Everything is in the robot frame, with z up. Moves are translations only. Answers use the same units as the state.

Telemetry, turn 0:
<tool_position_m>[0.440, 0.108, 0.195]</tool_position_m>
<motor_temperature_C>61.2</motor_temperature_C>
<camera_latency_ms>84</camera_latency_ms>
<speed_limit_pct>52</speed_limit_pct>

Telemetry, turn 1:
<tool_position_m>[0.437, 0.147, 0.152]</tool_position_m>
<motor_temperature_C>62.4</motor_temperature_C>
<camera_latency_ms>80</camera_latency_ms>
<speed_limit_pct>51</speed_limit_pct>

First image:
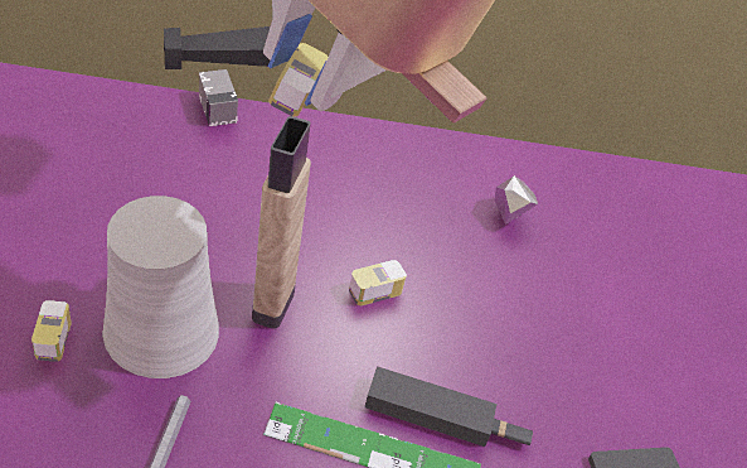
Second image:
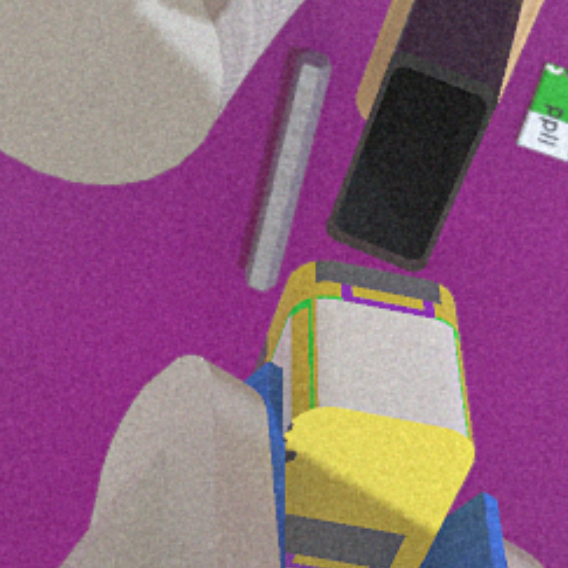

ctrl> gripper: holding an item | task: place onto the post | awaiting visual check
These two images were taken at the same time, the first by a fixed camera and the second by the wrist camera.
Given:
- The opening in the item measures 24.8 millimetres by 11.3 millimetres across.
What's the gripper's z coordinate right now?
0.152 m
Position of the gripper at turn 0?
[0.440, 0.108, 0.195]
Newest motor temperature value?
62.4 C
